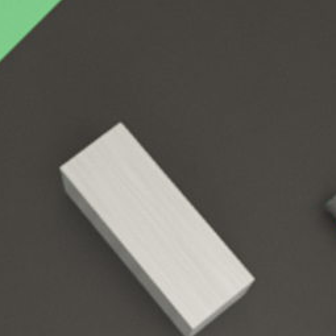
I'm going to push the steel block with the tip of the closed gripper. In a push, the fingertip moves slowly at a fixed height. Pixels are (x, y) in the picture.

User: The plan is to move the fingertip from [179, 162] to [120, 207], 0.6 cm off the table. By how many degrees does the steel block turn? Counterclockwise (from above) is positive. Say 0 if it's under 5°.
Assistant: 25

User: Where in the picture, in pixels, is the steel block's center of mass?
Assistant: [154, 232]

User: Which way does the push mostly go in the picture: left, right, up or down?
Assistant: left
